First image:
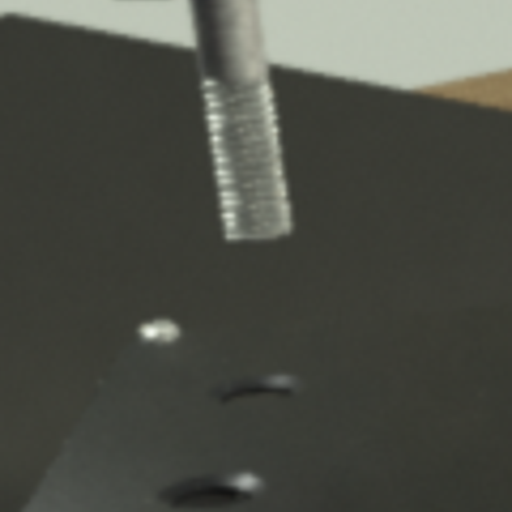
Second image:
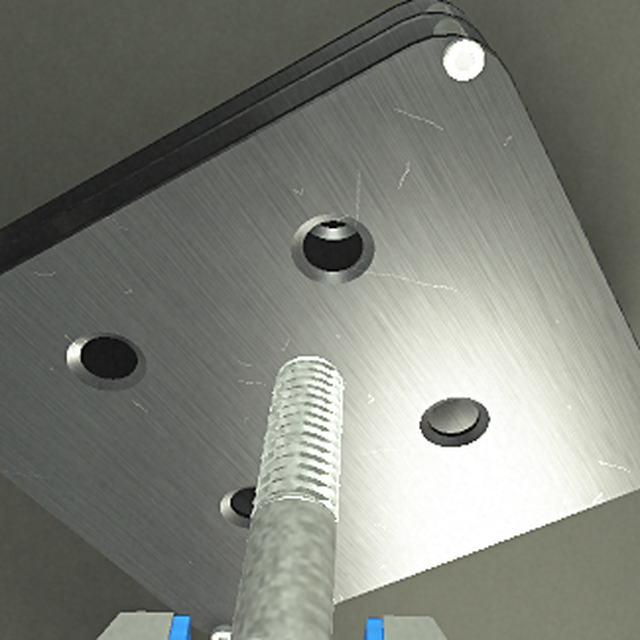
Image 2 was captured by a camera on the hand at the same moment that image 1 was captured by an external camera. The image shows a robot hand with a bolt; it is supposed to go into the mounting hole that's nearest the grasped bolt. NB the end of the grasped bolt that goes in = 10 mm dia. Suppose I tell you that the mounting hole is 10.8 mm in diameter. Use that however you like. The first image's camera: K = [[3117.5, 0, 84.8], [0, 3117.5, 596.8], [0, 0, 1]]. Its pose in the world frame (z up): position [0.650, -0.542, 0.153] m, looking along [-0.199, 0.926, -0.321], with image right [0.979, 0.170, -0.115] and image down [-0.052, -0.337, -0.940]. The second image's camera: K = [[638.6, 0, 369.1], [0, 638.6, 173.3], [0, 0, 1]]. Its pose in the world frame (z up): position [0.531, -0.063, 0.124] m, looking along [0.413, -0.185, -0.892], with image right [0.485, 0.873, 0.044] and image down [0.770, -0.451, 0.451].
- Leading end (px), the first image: (258, 234)
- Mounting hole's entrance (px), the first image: (256, 389)
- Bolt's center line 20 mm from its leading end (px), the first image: (238, 98)
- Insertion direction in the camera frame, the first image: [0.12, 0.94, 0.32]
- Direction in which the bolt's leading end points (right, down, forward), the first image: [0.17, 0.93, 0.32]
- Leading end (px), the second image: (309, 379)
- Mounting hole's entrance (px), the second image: (332, 250)
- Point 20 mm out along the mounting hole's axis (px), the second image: (332, 325)
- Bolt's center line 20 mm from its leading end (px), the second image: (296, 501)
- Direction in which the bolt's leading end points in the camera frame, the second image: [-0.01, -0.42, 0.91]
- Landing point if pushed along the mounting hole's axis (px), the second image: (315, 278)
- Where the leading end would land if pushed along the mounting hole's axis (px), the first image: (275, 398)

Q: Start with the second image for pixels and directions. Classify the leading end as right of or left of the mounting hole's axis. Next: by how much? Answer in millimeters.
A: 3.0 mm left

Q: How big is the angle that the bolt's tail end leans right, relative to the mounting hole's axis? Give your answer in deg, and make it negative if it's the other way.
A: -2

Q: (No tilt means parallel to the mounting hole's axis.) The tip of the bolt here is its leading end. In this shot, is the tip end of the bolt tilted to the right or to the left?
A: It's tilted to the right.

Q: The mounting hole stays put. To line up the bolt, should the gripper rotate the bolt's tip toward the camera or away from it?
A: Rotate the tip 2° toward the camera.

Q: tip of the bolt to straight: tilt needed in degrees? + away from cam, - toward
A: -2°

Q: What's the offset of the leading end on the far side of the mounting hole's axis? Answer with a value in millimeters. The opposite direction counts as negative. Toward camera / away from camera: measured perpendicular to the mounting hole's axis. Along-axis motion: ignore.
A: 6.1
